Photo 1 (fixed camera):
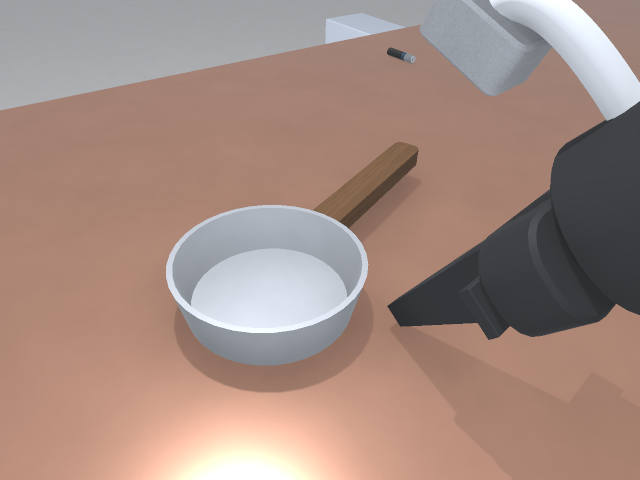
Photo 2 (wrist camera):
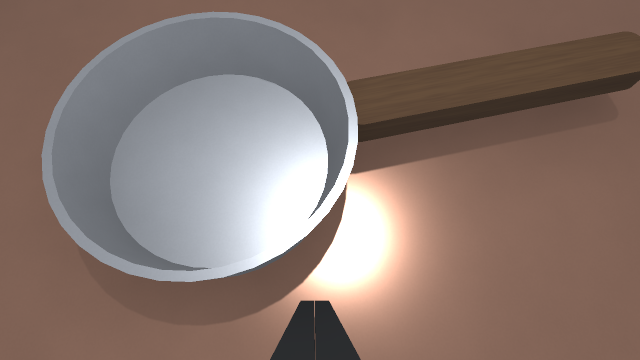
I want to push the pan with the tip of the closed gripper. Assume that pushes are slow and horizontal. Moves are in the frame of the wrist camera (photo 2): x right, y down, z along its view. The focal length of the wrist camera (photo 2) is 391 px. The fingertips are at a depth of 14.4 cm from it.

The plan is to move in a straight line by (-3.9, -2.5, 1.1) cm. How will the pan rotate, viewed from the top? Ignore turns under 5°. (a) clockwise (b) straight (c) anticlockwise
a
